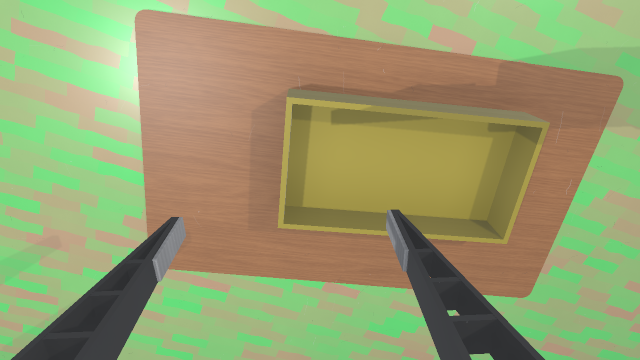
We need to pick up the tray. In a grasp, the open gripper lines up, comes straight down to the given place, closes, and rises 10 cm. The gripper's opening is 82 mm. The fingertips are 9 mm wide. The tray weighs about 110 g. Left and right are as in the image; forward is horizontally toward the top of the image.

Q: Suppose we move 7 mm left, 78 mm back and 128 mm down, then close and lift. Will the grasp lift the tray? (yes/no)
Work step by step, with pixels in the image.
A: Open fingertips: (237, 229) and (339, 226)
Their height above the table: 17 mm
Way in: a finger hits the tray at (342, 231).
Answer: no
